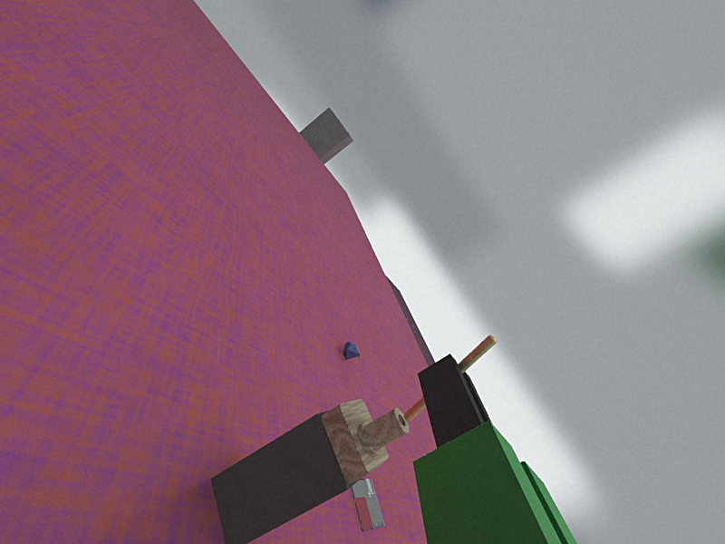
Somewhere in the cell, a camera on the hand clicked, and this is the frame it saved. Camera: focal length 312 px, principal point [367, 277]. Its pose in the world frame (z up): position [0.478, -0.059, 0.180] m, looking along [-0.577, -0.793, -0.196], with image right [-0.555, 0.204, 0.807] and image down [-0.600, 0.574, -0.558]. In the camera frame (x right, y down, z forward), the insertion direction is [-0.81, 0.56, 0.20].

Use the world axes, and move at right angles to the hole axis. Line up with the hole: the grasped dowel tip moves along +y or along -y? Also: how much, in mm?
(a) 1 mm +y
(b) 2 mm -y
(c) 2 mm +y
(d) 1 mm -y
b
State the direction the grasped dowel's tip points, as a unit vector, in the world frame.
[-0.23, 0.08, -0.97]
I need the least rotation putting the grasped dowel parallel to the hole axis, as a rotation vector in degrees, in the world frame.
[-5, -13, 0]
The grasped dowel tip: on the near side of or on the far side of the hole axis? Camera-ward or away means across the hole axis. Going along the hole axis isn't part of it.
Near side
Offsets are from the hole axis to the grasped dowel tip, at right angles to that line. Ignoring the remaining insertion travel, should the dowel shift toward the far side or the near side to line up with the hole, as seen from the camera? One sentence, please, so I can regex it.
It should shift toward the far side.
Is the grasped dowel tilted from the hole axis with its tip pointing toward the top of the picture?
No
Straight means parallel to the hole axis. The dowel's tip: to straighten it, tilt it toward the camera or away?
Toward, by 10°.
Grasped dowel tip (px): [406, 418]
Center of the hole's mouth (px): [401, 420]
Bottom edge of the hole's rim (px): [404, 426]
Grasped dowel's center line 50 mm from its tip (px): [475, 355]
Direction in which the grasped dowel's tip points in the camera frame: [-0.64, 0.73, 0.26]
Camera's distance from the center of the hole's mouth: 18.6 cm
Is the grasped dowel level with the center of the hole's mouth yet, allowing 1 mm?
No
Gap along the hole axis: 4 mm
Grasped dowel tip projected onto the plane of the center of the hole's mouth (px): [400, 421]
